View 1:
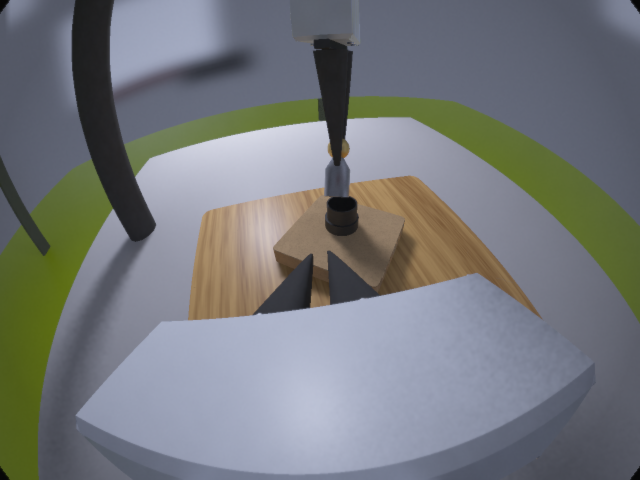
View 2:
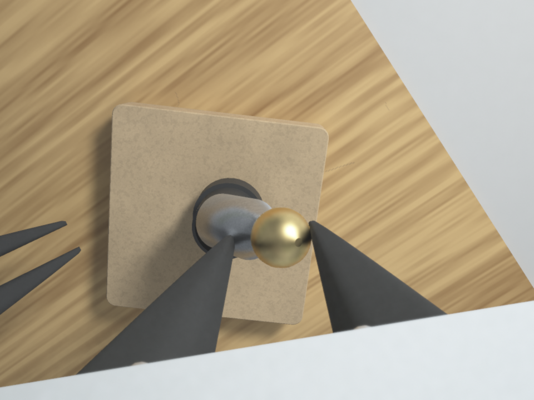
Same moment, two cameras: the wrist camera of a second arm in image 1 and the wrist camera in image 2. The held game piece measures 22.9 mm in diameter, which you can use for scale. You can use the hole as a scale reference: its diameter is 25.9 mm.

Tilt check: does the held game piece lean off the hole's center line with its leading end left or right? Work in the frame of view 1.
left
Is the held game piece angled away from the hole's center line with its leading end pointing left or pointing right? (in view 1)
left
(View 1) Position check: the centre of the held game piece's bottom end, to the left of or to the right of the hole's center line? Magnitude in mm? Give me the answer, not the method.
left, 5.2 mm
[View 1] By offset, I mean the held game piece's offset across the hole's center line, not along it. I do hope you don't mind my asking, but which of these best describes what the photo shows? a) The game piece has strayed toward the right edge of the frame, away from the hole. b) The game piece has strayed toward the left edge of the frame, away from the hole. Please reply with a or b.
b
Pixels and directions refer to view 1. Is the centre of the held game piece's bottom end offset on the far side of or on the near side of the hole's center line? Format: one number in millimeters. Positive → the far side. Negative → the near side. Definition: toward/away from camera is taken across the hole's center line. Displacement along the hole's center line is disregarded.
+0.5
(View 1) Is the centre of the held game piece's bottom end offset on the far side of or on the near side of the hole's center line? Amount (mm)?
far side, 0.5 mm
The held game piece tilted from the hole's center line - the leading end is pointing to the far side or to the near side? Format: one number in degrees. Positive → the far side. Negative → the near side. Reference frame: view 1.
-33
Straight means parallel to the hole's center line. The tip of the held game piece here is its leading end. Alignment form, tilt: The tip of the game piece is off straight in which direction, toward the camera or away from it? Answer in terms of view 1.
The tip is off straight by 33° toward the camera.
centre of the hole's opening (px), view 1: x=342, y=203
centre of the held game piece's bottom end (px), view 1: x=336, y=197
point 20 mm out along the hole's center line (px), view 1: x=342, y=184
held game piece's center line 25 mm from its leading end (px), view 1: x=337, y=169
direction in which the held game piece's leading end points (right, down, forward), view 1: [-0.04, 0.98, 0.17]
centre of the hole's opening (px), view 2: x=225, y=228
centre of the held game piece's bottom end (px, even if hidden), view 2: x=221, y=221
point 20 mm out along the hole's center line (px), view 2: x=220, y=244
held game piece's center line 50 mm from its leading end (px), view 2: x=289, y=239
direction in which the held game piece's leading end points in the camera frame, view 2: [-0.53, -0.09, 0.84]
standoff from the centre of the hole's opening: 6.2 mm
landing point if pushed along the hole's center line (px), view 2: x=222, y=216
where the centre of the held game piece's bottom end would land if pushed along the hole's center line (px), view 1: x=336, y=202
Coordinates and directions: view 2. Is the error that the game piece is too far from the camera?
No
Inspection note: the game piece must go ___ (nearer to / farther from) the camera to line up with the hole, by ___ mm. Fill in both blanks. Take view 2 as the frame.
Farther from, 4.6 mm
